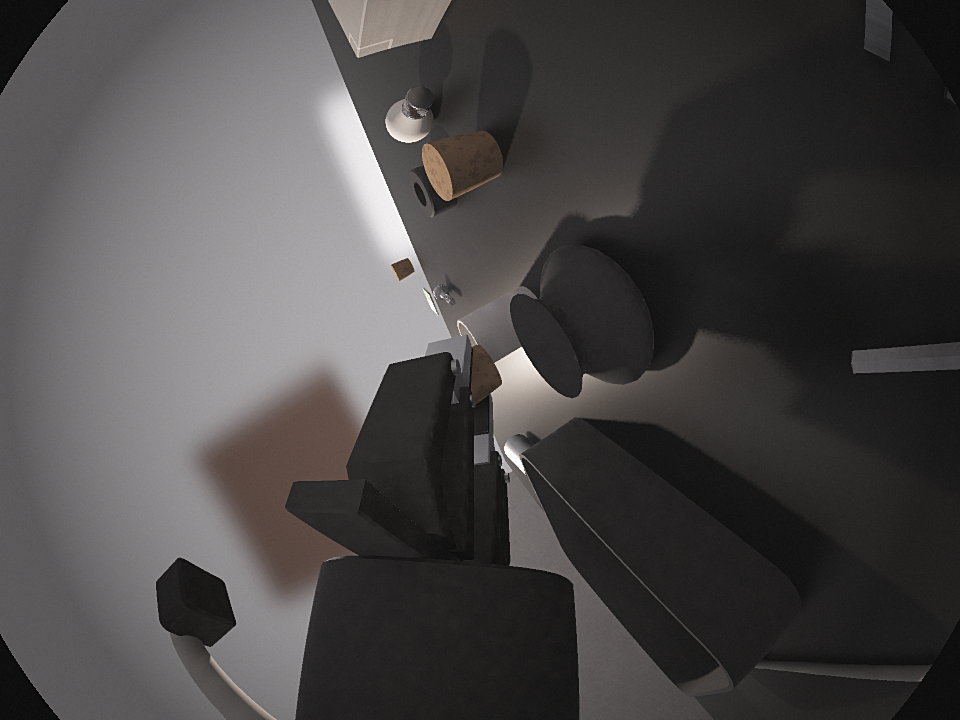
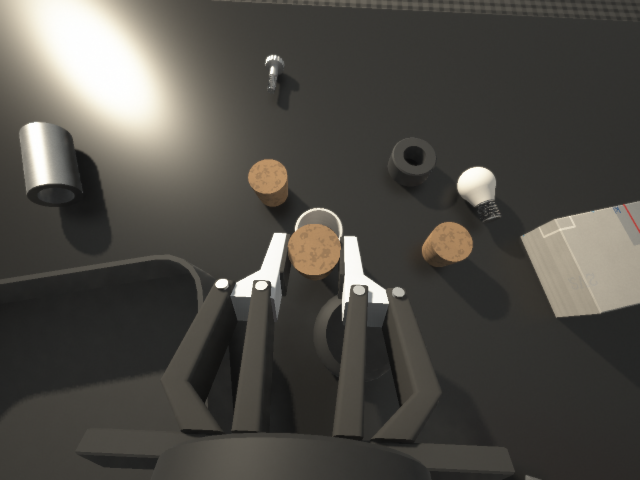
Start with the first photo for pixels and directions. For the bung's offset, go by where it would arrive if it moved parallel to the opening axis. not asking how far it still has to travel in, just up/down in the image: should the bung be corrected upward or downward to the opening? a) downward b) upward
b
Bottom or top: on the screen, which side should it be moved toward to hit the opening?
top
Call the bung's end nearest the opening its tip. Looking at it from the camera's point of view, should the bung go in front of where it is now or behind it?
behind
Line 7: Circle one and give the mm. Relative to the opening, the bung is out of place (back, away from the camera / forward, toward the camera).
Forward, toward the camera, 13.0 mm
